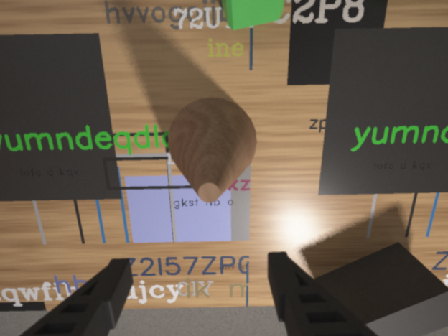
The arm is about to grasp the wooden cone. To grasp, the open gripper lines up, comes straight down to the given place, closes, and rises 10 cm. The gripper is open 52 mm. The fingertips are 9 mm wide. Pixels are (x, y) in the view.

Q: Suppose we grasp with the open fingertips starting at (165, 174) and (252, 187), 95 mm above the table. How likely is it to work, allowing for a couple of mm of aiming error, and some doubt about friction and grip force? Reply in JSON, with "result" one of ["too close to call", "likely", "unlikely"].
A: {"result": "likely"}
